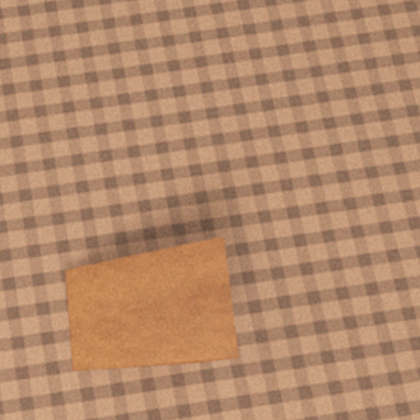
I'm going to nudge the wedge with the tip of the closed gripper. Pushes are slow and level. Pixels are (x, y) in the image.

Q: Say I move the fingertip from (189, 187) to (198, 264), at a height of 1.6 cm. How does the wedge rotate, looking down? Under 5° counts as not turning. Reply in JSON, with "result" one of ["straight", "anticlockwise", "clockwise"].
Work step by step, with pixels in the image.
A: In the image, it goes mostly down.
The center of mass is at (158, 310).
The push's line passes right of the center of mass.
Pushing down, right of the center of mass, turns it clockwise.
Answer: {"result": "clockwise"}
